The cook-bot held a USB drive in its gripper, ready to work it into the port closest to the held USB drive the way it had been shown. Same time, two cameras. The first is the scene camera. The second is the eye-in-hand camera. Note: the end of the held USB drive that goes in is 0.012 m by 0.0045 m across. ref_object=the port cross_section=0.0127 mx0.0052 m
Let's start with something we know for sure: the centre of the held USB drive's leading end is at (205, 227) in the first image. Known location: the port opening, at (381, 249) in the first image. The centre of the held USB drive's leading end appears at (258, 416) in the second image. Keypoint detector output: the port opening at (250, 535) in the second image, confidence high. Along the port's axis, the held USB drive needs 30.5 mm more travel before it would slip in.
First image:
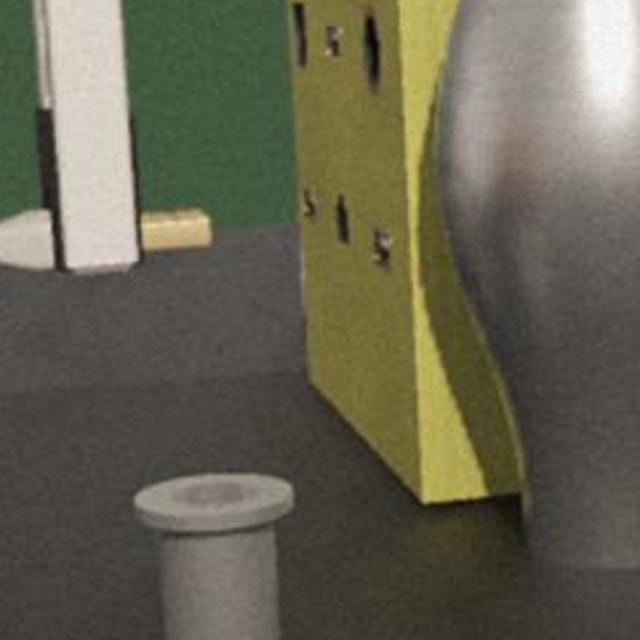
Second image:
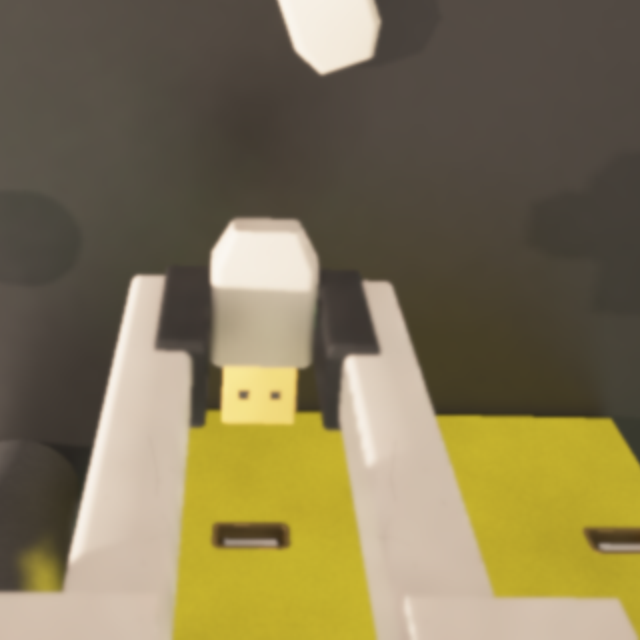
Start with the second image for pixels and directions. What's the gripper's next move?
Move the USB drive 0.0063 m further from the camera. Then slide it straight in.
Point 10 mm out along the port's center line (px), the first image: (325, 254)
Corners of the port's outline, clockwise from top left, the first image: (373, 230), (389, 239), (390, 269), (375, 259)
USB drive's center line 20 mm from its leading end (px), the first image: (88, 236)
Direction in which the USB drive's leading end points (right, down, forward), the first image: [0.98, -0.08, 0.19]
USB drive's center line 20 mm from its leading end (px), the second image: (262, 311)
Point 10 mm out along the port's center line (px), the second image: (252, 491)
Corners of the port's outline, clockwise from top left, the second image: (217, 525), (284, 526), (285, 545), (216, 545)
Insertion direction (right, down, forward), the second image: [-0.05, 0.94, 0.34]
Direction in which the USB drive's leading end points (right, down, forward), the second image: [-0.04, 0.94, 0.34]
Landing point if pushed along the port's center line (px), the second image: (251, 560)
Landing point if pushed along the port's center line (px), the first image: (380, 213)

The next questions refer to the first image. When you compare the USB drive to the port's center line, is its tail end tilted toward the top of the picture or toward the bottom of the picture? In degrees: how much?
0 degrees
